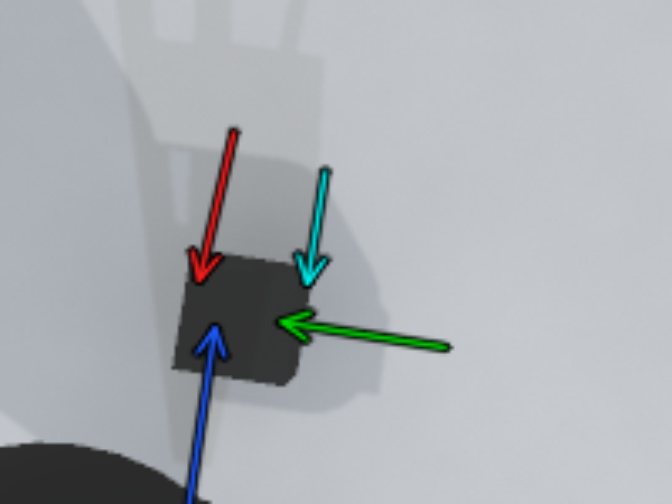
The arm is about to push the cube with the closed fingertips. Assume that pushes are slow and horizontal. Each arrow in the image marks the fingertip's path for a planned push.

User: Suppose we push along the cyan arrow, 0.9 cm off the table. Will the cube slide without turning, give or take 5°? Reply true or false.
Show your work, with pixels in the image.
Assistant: The push goes from (325, 171) to (307, 283).
In the image, it goes mostly down.
The center of mass is at (245, 316).
The push's line passes right of the center of mass.
Pushing down, right of the center of mass, turns it clockwise.
Answer: false
